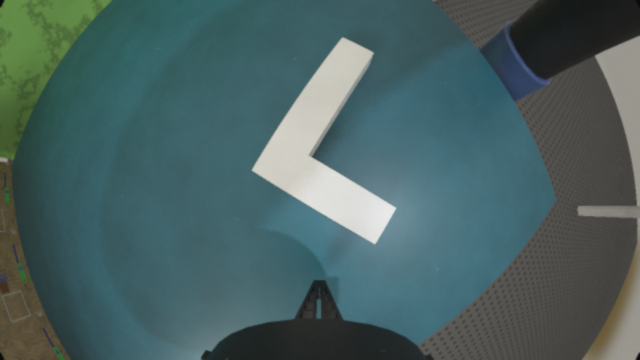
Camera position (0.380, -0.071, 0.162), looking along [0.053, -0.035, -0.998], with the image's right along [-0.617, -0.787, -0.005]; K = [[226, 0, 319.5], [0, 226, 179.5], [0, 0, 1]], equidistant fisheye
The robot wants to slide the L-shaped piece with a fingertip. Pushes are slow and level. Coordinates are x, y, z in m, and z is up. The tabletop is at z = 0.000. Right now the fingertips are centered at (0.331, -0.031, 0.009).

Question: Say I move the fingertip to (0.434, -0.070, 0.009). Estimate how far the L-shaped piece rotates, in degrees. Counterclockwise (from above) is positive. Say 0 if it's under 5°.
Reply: -18

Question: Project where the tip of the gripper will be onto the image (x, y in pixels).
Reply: (273, 134)

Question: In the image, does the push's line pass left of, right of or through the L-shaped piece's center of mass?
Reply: Left of it

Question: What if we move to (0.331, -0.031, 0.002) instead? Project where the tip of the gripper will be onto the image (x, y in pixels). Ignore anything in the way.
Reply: (319, 279)
